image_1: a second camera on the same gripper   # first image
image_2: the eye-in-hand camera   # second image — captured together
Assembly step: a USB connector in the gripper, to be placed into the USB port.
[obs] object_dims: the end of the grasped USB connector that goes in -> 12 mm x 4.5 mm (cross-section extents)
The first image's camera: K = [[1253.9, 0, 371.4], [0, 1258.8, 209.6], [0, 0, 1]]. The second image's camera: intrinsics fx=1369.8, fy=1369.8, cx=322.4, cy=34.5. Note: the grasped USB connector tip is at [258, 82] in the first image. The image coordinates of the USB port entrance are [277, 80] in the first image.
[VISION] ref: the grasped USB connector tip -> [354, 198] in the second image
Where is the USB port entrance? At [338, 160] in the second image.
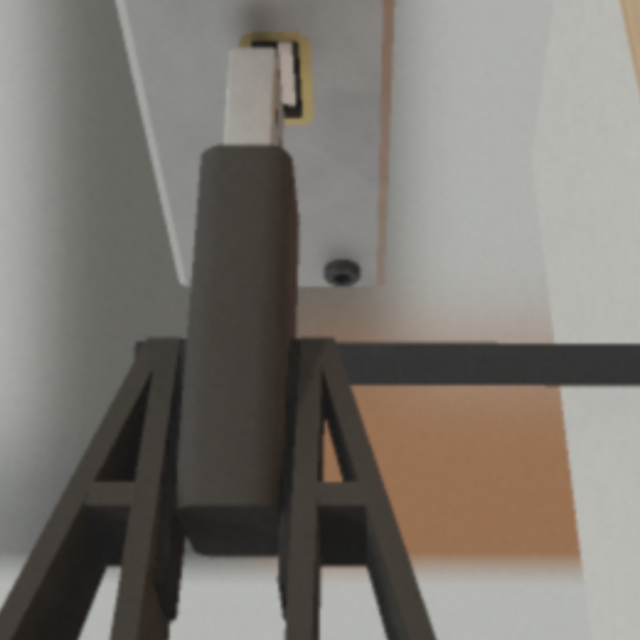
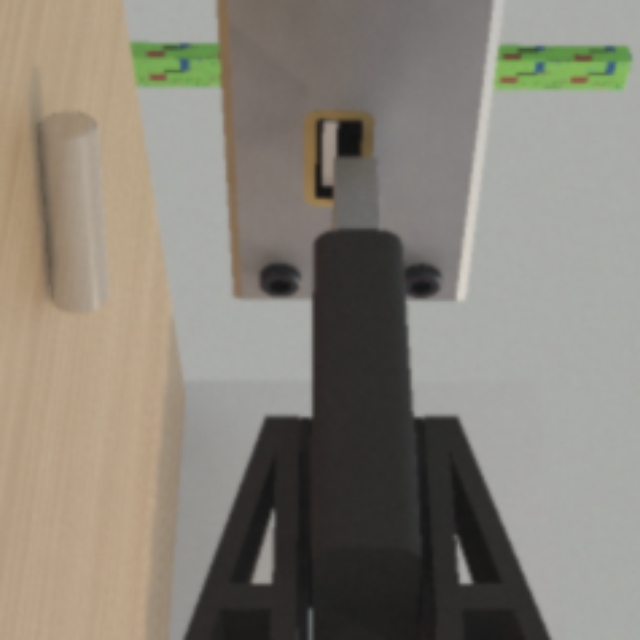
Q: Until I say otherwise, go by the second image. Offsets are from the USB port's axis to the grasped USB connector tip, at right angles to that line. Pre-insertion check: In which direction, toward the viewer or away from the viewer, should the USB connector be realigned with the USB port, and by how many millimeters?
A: Toward the viewer, 3 mm
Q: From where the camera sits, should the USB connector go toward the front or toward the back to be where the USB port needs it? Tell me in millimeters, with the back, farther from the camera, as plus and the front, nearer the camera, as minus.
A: -3 mm
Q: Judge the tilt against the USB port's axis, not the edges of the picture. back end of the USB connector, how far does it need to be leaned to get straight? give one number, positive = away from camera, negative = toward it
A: +5°
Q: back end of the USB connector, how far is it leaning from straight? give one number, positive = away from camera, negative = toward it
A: -5°
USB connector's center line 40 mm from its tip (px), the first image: [237, 478]
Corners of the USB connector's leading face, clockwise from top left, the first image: [229, 46], [276, 46], [284, 116], [240, 116]
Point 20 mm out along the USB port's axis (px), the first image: [268, 245]
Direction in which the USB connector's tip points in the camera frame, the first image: [0.00, -0.87, 0.49]
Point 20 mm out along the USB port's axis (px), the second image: [340, 322]
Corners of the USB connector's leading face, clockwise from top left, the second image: [333, 155], [378, 155], [375, 240], [332, 240]
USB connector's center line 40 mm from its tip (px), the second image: [363, 552]
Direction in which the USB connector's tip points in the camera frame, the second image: [0.00, -0.61, 0.80]
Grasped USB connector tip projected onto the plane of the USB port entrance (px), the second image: [354, 178]
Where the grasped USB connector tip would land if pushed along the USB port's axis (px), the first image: [259, 62]
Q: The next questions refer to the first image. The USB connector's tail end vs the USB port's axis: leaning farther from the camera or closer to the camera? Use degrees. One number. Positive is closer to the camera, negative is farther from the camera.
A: -5
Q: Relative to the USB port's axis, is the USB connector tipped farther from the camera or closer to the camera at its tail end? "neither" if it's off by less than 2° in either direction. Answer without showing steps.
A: Farther
